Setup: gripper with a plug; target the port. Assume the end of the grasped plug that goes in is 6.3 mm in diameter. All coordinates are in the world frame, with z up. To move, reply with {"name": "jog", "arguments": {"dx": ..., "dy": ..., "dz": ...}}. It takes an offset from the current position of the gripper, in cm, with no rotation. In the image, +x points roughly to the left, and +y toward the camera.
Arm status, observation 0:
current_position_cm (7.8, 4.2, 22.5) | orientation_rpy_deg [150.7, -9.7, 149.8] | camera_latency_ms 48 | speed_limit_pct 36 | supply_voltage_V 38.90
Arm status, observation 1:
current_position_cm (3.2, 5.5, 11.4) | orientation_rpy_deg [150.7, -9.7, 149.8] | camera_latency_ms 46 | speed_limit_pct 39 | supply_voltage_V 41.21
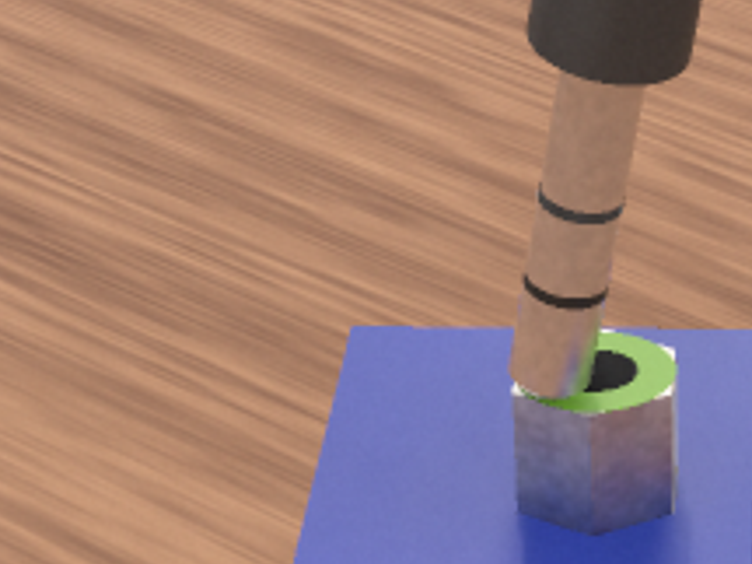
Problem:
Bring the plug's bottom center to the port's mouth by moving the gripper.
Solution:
{"name": "jog", "arguments": {"dx": -0.4, "dy": -0.3, "dz": -0.1}}

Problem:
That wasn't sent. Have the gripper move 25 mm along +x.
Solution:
{"name": "jog", "arguments": {"dx": 2.5, "dy": 0.0, "dz": 0.0}}
